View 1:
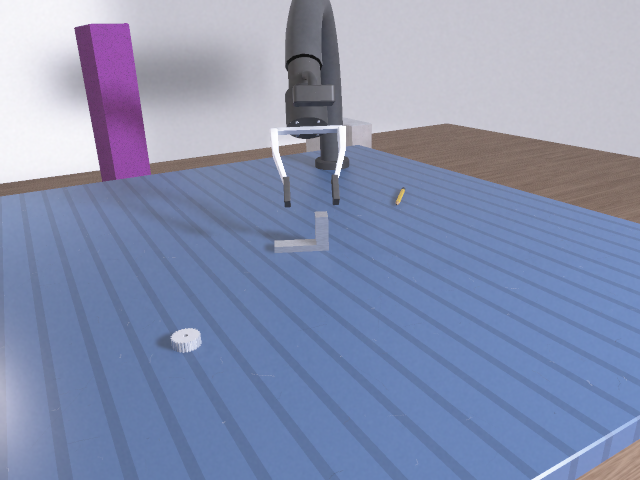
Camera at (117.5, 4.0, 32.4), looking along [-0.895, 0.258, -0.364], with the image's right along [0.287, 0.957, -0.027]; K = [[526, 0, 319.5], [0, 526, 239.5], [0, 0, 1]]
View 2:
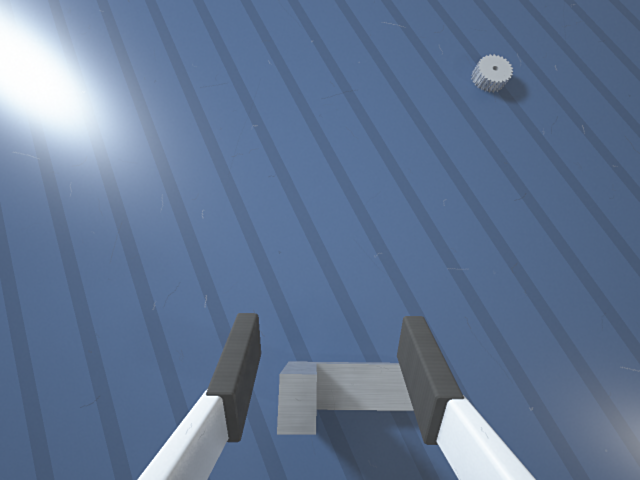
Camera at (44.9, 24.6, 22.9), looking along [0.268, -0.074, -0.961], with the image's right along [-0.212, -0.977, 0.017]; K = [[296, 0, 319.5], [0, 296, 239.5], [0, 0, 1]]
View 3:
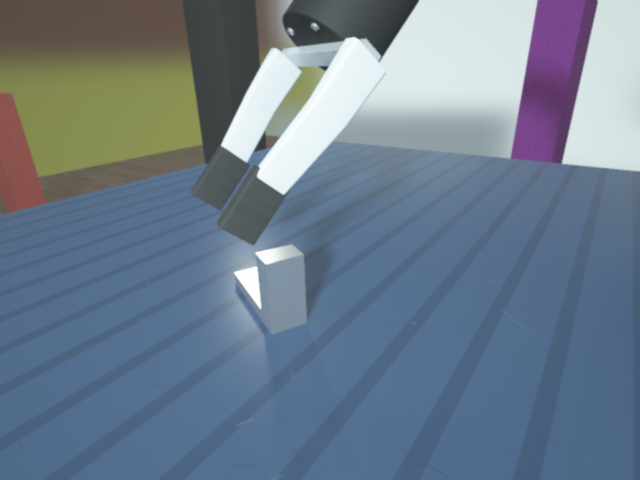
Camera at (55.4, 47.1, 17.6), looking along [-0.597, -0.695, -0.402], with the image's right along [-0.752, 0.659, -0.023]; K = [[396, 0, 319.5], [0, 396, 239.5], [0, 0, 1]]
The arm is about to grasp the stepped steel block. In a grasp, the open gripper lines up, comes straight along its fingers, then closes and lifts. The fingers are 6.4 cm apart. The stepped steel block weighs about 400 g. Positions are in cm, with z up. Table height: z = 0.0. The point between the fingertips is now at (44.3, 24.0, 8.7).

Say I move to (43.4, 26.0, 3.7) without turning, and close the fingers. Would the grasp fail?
No.

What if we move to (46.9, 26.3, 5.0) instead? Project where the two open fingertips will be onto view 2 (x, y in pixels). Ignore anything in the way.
(227, 297) and (334, 299)

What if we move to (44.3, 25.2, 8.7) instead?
(233, 340) and (373, 343)
